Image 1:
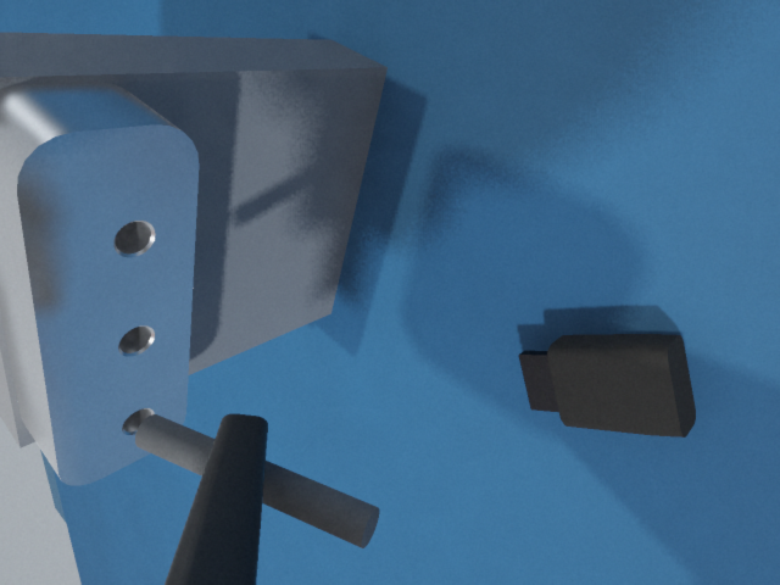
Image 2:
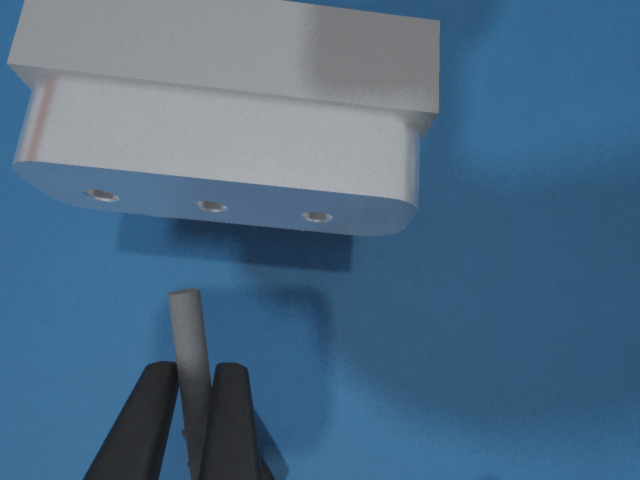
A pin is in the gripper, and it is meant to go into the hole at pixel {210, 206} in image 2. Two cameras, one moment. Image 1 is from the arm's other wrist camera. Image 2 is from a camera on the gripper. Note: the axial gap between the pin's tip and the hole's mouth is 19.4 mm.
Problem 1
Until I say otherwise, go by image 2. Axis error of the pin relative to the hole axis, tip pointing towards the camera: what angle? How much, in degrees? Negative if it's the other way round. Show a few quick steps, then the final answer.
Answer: If it were straight, the pin would be seen about 83° from end-on
It's seen about 98° from end-on
Its back end leans 98 - 83 = 15° away from the camera, so its tip points towards the camera
So: 15
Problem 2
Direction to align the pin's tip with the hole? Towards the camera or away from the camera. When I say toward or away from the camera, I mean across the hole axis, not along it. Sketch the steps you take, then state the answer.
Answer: Image 2: tip at [184, 291], hole at [210, 206]
Image 1: tip at [148, 431], hole at [136, 341]
Let g be the gap along the axis, d the offset away from image 2's camera, and s the offset to the right in image 2
s ≈ -2.6 mm
In image 2 it looks 16.2 mm out along the axis: 0.96 g + 0.3 d = 16.2
In image 1 it looks -7.8 mm across the axis (right is positive): 0.79 d + 0.62 s = -7.8
Solving: g = 19.3 mm, d = -7.8 mm
So: Away
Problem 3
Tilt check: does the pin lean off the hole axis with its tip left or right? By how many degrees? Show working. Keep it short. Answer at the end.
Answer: Tip at [184, 291]
20 mm back along its center line: [196, 396]
If it were straight, that would be at [166, 405]
The difference has a component of 29.1 px right
At about 5.72 px/mm, that's 29.1 / 5.72 = 5.1 mm
Its back end leans asin(5.1 / 20) = 15° that way, so its tip points left
So: Left, 15°
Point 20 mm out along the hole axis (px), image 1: [195, 407]
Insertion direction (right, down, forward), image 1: [-0.71, -0.53, 0.46]
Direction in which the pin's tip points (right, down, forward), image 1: [-0.91, -0.25, 0.33]
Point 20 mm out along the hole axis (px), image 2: [197, 300]
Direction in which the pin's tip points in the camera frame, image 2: [-0.10, -0.99, -0.06]
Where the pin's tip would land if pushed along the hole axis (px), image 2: [199, 192]
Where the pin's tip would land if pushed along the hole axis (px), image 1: [92, 361]
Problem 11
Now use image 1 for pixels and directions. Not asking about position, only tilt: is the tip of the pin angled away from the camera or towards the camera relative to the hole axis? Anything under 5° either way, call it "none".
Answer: none
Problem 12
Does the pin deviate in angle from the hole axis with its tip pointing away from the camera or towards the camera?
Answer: Away
